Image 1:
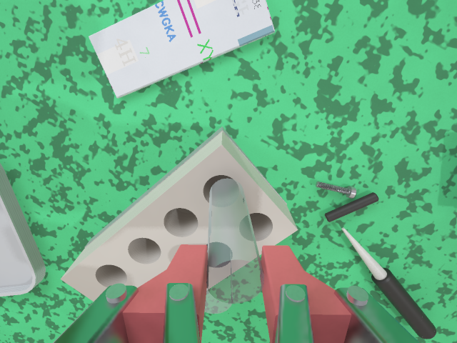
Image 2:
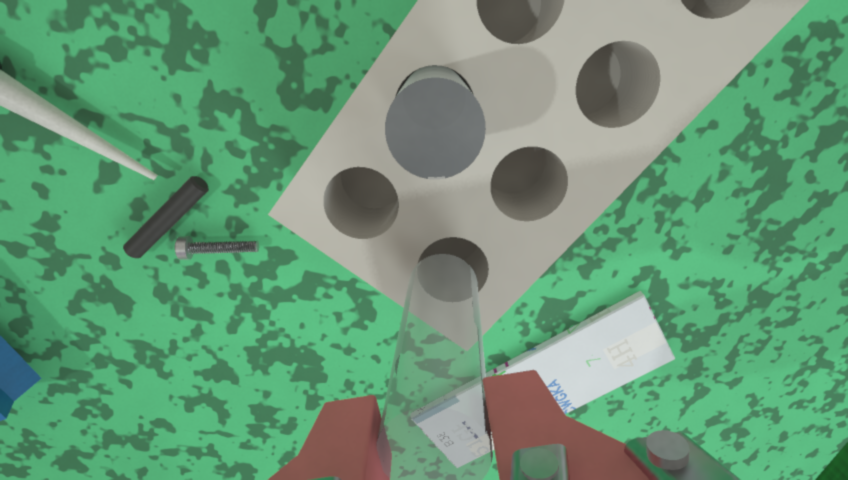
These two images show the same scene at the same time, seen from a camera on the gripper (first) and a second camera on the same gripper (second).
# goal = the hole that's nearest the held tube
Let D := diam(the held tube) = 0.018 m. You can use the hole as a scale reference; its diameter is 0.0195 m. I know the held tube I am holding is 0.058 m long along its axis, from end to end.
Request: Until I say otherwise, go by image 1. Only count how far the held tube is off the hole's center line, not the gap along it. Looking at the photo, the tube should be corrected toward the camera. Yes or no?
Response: No
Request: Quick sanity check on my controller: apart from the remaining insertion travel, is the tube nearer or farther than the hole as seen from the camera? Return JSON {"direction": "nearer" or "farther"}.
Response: {"direction": "nearer"}
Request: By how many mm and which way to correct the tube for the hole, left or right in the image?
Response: 3 mm left
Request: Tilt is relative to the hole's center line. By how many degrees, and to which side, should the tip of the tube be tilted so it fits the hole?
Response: 2° to the right
